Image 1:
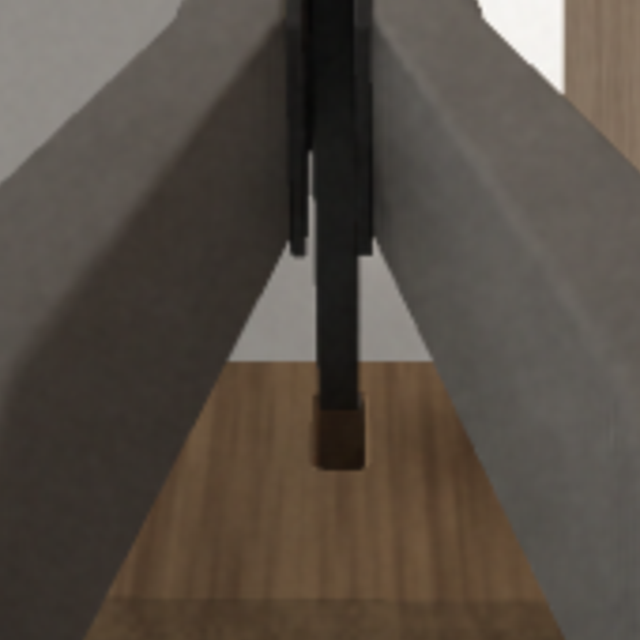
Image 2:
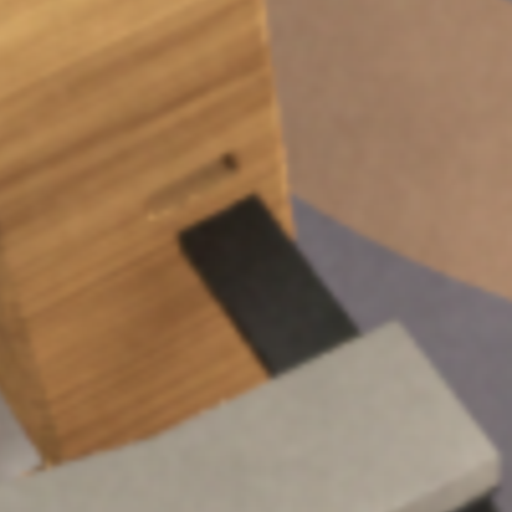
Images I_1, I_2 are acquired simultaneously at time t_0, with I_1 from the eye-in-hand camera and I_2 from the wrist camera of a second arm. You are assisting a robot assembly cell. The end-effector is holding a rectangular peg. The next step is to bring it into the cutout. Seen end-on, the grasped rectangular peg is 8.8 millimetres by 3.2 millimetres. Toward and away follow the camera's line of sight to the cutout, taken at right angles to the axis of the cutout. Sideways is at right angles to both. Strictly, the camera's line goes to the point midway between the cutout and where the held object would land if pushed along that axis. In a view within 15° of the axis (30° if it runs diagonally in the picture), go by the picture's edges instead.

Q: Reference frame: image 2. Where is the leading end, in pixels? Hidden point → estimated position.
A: (217, 220)
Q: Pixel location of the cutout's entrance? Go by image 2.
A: (193, 186)
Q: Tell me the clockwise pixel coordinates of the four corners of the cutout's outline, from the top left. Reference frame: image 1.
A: (317, 393), (365, 393), (365, 466), (314, 466)
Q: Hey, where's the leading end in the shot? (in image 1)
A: (339, 378)
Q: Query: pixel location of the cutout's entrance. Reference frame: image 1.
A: (340, 429)
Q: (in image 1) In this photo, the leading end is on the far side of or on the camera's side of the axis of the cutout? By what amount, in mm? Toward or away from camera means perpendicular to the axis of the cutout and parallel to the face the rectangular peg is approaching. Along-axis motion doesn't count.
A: 0 mm
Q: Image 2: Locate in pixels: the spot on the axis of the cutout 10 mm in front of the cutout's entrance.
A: (245, 257)
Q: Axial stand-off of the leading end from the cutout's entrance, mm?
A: 5 mm
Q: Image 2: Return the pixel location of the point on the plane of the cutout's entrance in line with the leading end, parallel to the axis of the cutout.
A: (192, 186)
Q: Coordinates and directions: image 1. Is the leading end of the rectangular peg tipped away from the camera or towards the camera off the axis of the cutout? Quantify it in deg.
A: 0 degrees
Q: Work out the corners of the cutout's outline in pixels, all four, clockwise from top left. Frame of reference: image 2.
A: (147, 196), (234, 151), (237, 176), (152, 220)
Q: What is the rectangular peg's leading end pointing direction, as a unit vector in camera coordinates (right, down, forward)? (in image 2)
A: [-0.50, -0.65, 0.57]
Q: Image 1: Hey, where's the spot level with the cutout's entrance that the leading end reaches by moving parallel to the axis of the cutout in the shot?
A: (340, 429)
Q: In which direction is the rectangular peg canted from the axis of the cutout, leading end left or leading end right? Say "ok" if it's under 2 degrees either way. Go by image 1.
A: ok
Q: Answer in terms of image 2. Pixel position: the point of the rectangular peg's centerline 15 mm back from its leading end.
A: (298, 331)
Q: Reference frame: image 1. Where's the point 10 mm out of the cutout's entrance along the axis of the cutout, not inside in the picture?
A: (338, 321)
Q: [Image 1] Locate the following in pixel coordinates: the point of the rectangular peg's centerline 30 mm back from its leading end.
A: (333, 30)
